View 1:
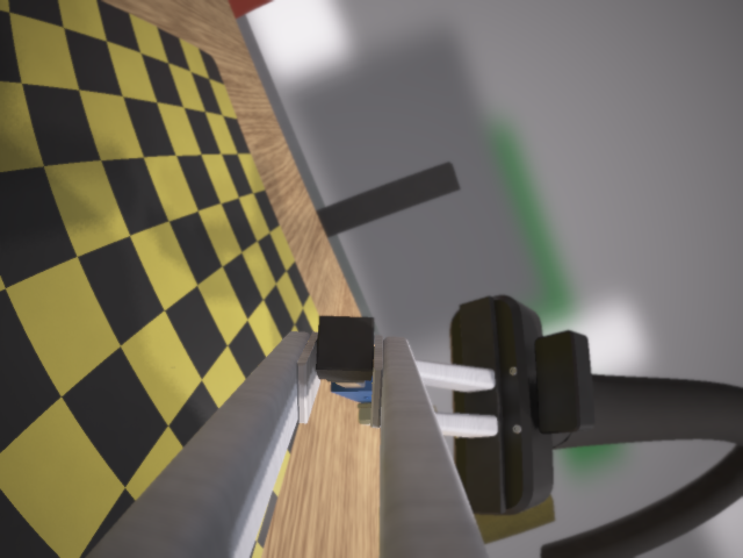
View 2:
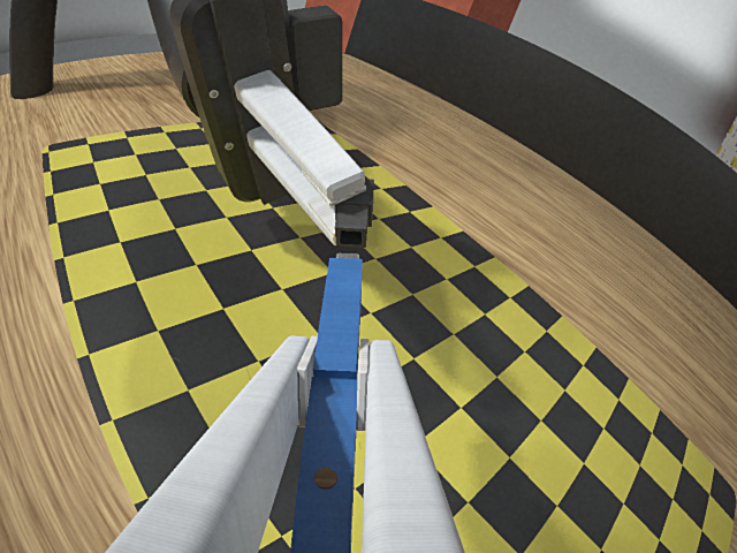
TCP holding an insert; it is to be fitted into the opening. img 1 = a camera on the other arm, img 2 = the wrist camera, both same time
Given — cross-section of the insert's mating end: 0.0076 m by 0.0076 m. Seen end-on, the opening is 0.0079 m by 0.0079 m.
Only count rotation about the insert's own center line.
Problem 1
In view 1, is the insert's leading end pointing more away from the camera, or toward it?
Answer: toward

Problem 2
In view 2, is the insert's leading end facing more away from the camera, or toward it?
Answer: away
